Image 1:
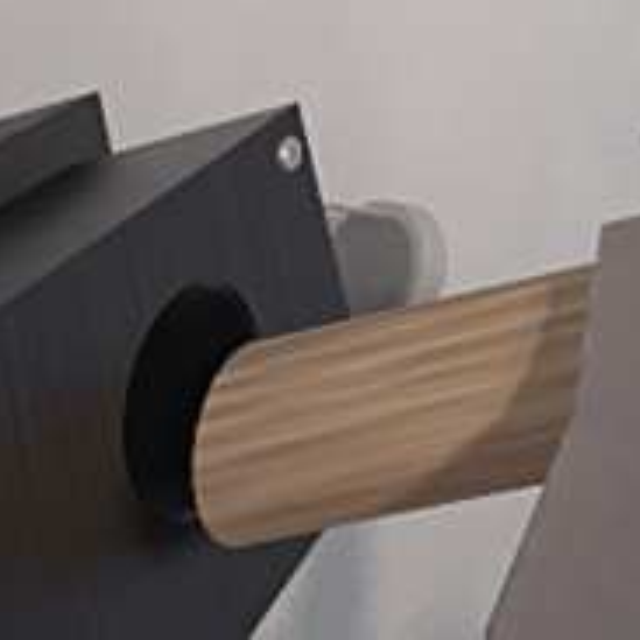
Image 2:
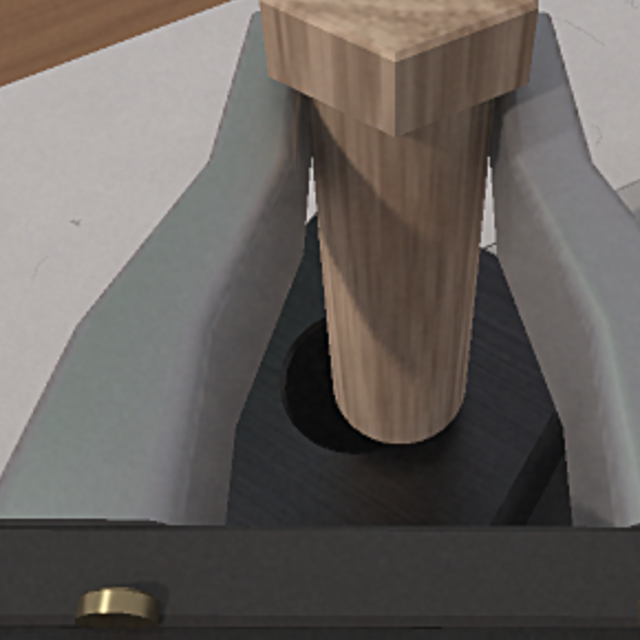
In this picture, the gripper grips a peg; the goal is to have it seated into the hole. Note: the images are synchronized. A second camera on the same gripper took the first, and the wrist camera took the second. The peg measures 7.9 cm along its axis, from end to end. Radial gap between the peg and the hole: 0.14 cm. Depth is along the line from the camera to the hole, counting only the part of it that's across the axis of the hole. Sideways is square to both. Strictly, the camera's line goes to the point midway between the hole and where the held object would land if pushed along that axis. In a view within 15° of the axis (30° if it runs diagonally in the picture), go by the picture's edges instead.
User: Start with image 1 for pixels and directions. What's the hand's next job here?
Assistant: Move the peg 5.5 mm up in the image and 3.8 mm toward the camera. Then guide it straight in.
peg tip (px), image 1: (250, 439)
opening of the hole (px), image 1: (198, 393)
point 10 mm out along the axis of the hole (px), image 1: (271, 376)
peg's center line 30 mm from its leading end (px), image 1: (479, 388)
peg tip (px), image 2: (399, 379)
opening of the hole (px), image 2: (358, 378)
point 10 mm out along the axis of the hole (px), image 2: (355, 344)
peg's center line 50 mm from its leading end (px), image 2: (400, 157)
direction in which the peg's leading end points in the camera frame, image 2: [0.00, 0.68, 0.73]
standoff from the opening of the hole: 4.7 mm
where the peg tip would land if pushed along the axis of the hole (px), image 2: (399, 395)
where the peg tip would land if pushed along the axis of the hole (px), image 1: (216, 446)
